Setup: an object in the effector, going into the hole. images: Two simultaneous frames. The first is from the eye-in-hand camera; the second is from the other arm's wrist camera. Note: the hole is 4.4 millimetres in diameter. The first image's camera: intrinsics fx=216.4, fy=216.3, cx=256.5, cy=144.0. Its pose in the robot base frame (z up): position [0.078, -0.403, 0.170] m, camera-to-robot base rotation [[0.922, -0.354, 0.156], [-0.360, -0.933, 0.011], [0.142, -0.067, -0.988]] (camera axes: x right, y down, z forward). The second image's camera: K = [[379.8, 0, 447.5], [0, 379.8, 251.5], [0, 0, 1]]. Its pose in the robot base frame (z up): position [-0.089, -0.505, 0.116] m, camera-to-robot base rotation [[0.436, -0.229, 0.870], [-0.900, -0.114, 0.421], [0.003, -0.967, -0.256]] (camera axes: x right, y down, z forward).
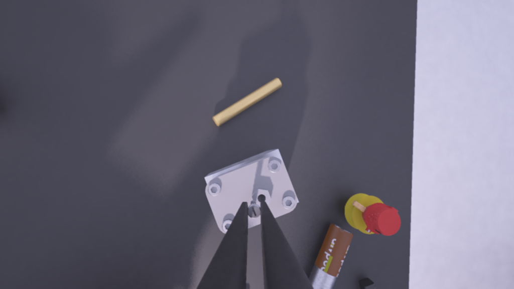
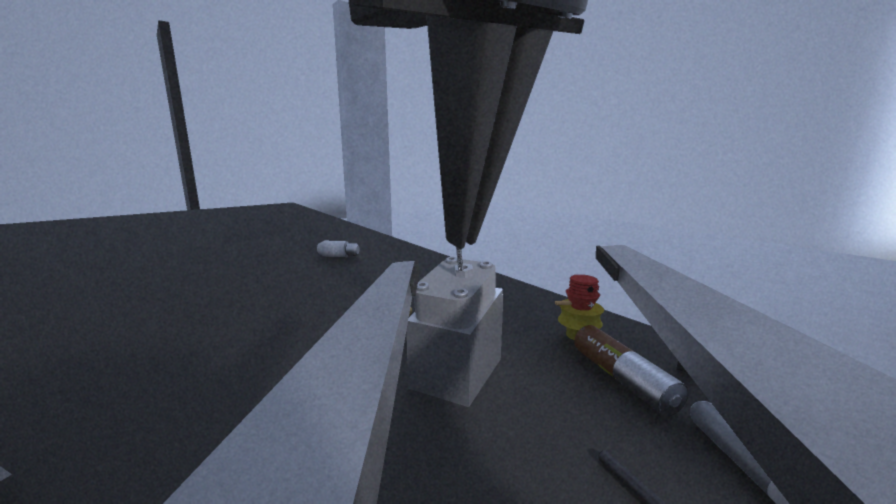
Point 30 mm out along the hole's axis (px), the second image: (461, 212)
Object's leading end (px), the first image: (253, 203)
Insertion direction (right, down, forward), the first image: [-0.01, 0.02, 1.00]
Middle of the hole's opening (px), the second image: (463, 267)
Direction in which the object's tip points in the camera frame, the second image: [0.10, 0.95, 0.29]
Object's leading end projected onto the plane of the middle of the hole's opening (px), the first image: (253, 202)
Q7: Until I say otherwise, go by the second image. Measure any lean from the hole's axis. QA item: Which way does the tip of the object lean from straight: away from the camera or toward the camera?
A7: The tip leans 5° toward the camera.
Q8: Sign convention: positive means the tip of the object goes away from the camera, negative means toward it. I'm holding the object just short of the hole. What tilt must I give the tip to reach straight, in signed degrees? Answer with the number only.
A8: 5
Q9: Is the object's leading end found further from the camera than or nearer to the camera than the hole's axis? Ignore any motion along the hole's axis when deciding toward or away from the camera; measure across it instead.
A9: Nearer
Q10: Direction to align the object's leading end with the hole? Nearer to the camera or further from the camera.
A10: Further
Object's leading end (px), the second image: (460, 270)
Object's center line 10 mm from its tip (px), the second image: (459, 252)
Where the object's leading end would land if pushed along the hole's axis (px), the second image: (460, 271)
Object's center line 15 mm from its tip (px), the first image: (253, 208)
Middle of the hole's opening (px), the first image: (261, 198)
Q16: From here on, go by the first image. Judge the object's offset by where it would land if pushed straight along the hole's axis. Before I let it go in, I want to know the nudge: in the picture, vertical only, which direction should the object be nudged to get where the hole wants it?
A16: Up
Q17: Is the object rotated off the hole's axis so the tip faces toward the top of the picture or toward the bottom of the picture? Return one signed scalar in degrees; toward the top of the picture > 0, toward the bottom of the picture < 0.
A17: -5
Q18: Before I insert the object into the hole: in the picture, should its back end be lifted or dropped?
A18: Dropped
